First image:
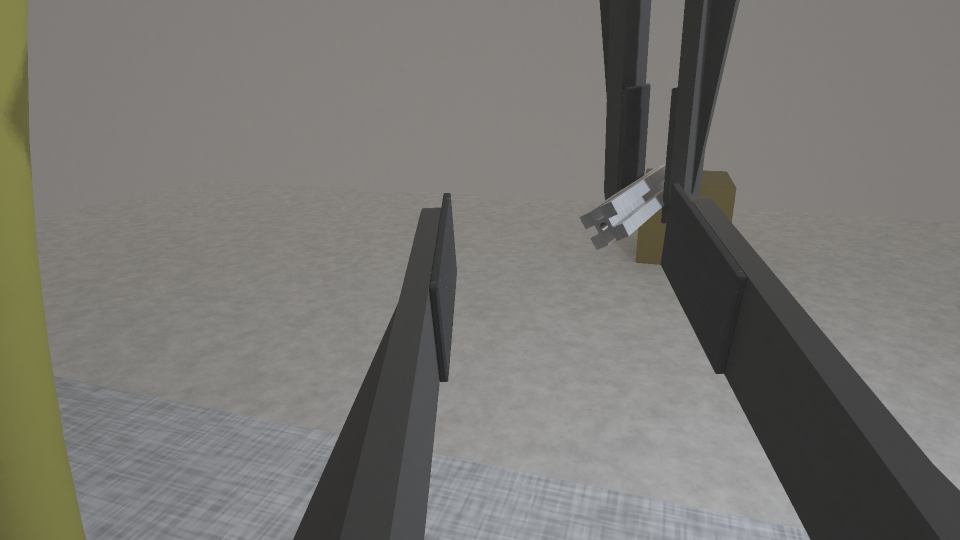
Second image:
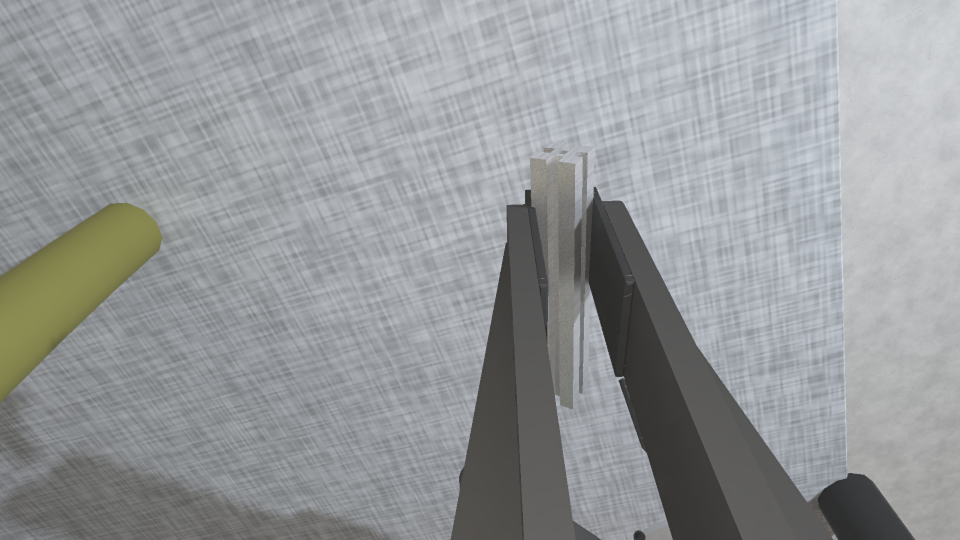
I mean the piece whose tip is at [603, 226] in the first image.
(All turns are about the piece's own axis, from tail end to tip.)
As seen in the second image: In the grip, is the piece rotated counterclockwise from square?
no
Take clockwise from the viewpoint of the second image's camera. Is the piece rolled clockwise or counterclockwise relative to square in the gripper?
clockwise
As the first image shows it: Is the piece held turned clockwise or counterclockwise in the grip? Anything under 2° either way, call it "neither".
counterclockwise
